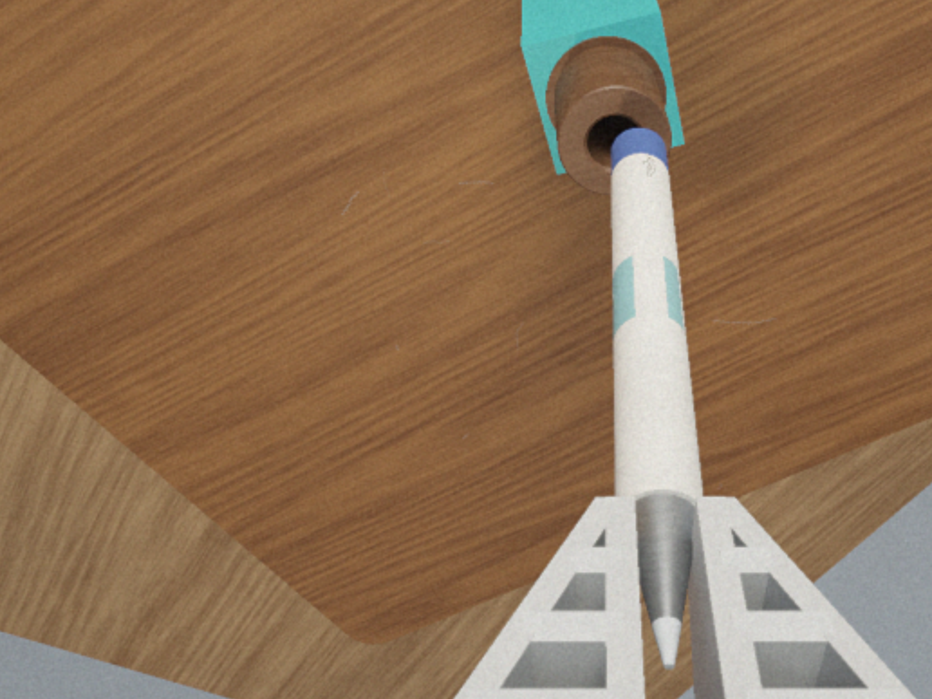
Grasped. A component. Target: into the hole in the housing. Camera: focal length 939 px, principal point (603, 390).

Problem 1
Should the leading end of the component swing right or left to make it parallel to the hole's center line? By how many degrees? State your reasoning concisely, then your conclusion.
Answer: Leading end at (638, 151)
50 mm back along its center line: (646, 286)
If it were straight, that would be at (666, 271)
The difference has a component of 22.7 px left
At about 5.8 px/mm, that's 22.7 / 5.8 = 3.9 mm
Its back end leans asin(3.9 / 50) = 4° that way, so its leading end points right
Answer: Left, 4°
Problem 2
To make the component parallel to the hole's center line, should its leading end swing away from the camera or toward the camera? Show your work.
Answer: Leading end at (638, 151)
50 mm back along its center line: (646, 286)
If it were straight, that would be at (666, 271)
The difference has a component of 11.2 px away from the camera
At about 4.93 px/mm, that's 11.2 / 4.93 = 2.3 mm
Its back end leans asin(2.3 / 50) = 3° that way, so its leading end points toward the camera
Answer: Away
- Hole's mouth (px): (614, 143)
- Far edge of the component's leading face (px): (642, 171)
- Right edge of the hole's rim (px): (641, 137)
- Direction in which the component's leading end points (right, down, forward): [0.00, -0.66, 0.75]
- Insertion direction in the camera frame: [-0.07, -0.61, 0.79]
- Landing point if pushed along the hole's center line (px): (634, 135)
